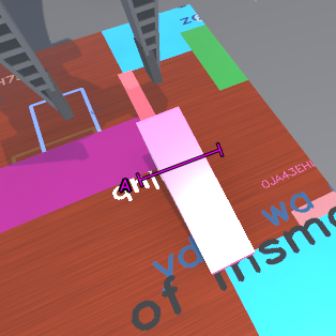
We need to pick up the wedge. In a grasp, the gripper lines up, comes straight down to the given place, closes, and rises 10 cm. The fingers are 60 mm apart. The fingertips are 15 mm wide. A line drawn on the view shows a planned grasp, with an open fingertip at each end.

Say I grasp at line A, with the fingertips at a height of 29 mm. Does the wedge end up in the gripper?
Yes
